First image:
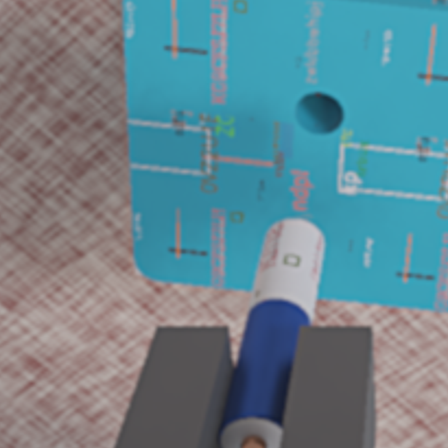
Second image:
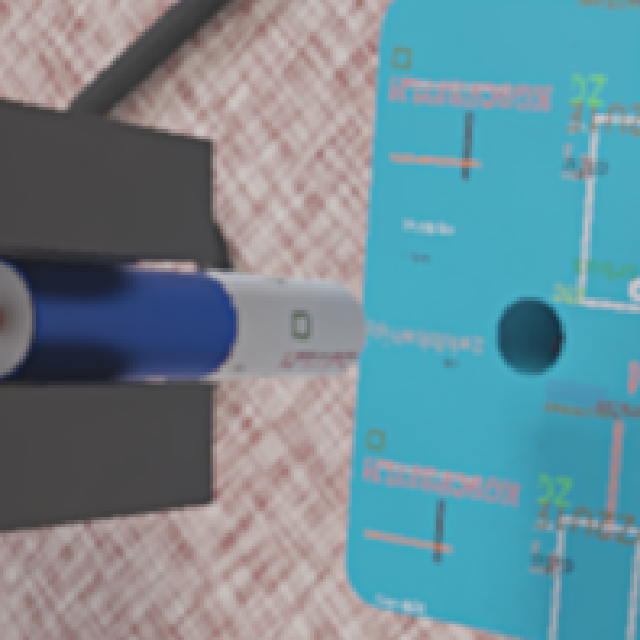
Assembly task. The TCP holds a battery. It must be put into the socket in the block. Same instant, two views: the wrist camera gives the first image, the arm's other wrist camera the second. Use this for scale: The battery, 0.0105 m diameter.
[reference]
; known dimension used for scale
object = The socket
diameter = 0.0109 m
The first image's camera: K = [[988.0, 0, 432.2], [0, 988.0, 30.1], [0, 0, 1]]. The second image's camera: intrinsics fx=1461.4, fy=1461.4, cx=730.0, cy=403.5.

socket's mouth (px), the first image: [319, 113]
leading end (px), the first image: [294, 241]
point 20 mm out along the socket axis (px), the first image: [305, 165]
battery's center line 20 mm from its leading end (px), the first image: [279, 320]
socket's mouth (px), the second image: [529, 336]
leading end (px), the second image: [328, 329]
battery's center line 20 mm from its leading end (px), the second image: [198, 325]
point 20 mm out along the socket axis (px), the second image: [449, 340]
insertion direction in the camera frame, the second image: [0.38, -0.07, 0.92]
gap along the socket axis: 43.9 mm
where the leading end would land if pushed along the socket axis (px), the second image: [530, 323]
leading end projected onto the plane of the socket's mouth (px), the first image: [327, 114]
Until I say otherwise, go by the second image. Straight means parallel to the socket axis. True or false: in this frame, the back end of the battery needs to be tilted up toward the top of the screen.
False
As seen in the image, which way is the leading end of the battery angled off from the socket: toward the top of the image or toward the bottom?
bottom
